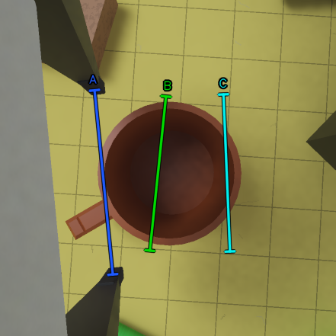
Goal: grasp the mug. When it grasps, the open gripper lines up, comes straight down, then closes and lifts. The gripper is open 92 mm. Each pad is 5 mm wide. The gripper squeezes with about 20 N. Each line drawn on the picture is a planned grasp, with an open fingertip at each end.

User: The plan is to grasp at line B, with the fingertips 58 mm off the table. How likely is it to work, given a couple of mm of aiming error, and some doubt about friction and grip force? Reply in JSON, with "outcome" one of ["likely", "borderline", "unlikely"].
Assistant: {"outcome": "likely"}
